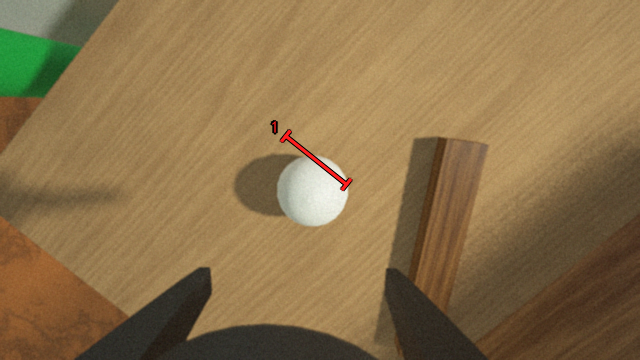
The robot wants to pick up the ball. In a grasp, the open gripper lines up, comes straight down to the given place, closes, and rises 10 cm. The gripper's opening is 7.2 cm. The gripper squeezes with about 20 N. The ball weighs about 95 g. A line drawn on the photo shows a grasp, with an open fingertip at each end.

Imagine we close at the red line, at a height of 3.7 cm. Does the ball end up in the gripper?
No.
